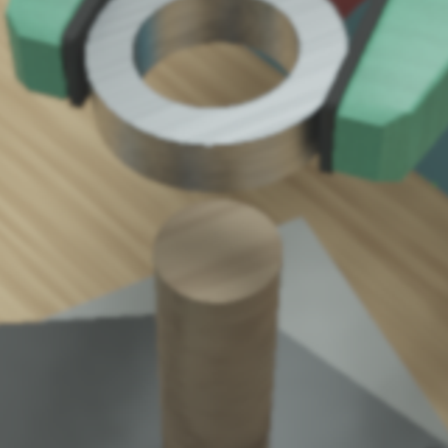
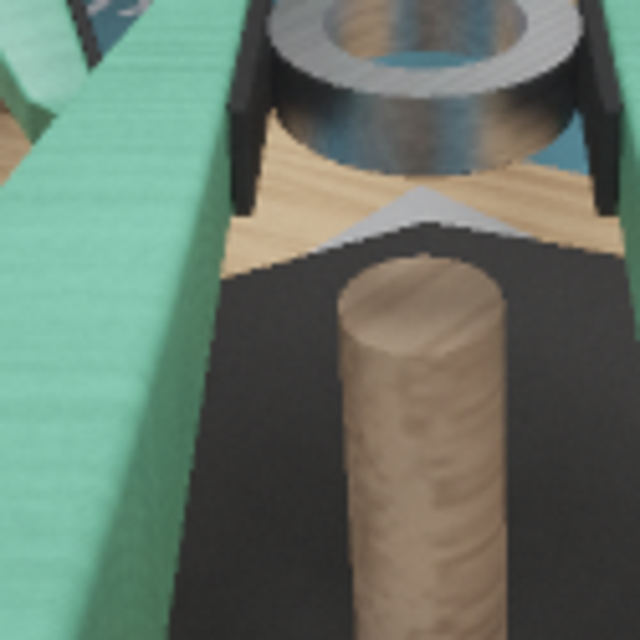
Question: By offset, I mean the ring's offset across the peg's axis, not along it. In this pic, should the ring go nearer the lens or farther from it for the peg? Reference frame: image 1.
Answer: Nearer
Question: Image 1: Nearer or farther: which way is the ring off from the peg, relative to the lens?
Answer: Farther
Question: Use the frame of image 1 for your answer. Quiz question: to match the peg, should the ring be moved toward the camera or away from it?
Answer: Toward it
